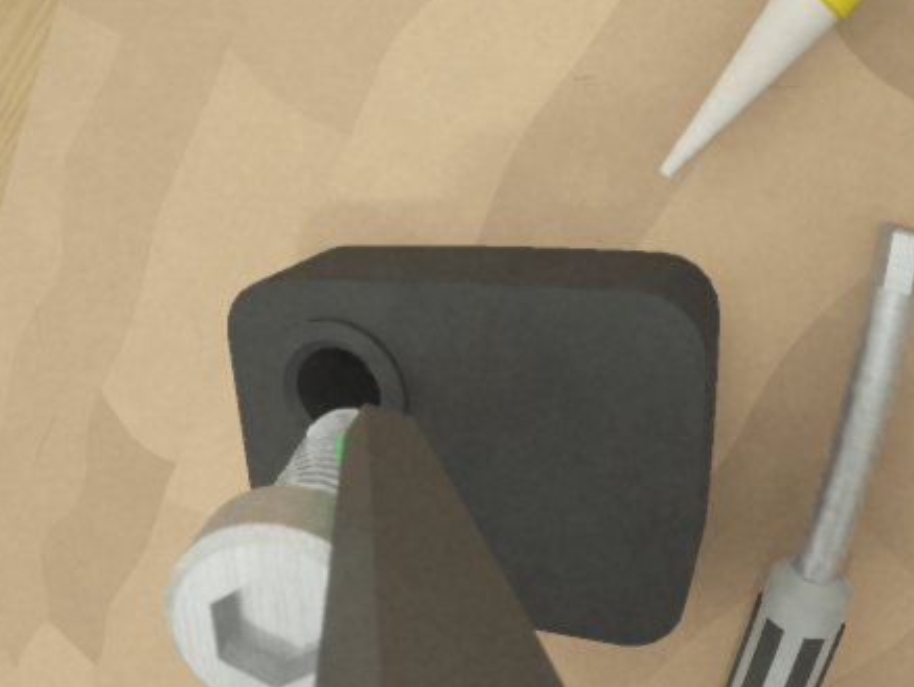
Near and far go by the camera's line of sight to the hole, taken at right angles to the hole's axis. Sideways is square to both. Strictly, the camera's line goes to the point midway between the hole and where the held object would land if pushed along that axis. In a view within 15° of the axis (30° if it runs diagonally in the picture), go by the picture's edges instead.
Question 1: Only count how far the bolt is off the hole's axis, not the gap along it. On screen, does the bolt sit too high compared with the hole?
No
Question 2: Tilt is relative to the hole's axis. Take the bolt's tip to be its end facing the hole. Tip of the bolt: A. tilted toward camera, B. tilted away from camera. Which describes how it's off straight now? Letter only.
B
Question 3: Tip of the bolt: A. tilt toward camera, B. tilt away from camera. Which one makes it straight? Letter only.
A
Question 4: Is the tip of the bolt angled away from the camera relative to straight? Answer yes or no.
yes
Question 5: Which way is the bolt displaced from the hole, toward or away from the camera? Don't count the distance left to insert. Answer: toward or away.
toward
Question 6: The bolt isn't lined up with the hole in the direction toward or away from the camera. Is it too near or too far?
Too near
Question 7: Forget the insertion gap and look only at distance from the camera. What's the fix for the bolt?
Move it away from the camera.
